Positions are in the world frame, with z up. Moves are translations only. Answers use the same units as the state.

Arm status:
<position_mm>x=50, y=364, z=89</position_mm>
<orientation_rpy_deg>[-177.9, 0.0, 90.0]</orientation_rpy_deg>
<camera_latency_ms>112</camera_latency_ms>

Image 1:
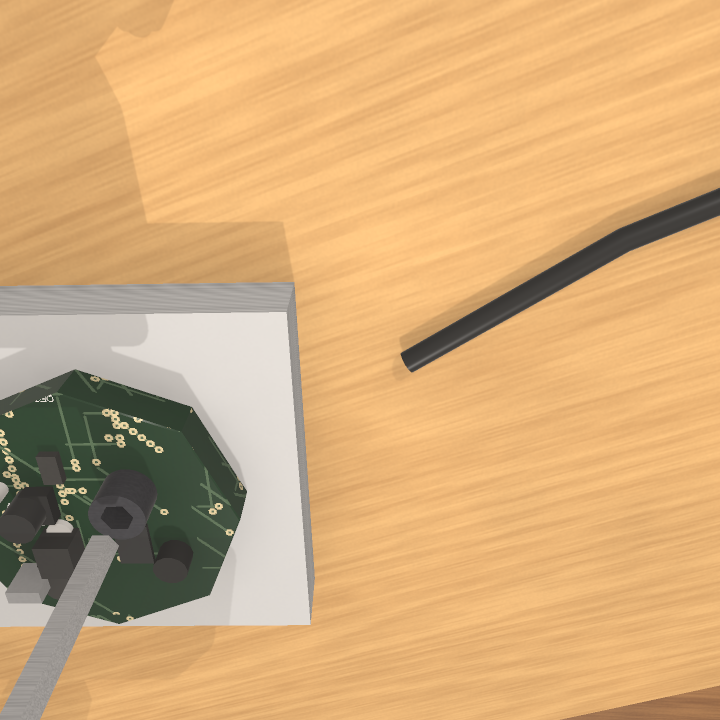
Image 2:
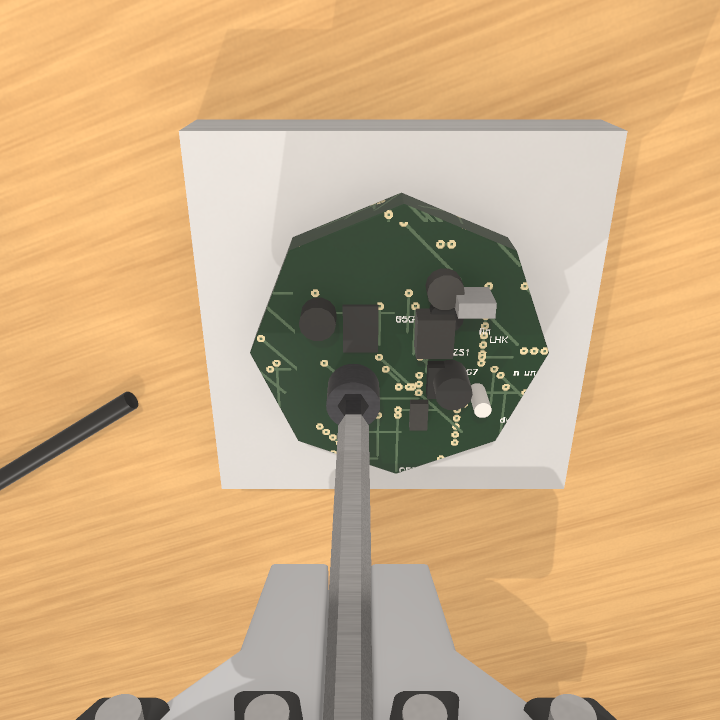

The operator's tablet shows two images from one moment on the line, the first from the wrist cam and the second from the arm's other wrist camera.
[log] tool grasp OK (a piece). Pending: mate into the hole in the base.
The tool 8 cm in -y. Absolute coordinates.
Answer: x=50, y=284, z=89

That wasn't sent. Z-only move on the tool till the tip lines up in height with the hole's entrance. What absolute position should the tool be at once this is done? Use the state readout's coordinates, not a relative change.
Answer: x=50, y=364, z=82
